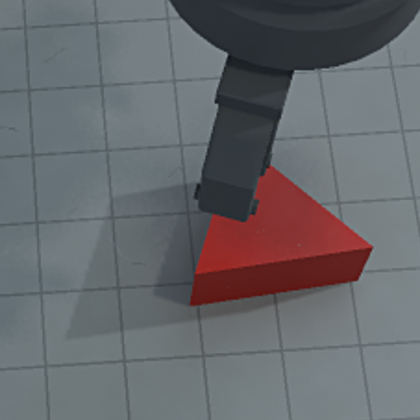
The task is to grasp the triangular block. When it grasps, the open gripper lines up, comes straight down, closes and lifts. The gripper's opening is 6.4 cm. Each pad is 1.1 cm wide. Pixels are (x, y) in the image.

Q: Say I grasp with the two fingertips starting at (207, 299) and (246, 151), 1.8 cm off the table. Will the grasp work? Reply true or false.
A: true
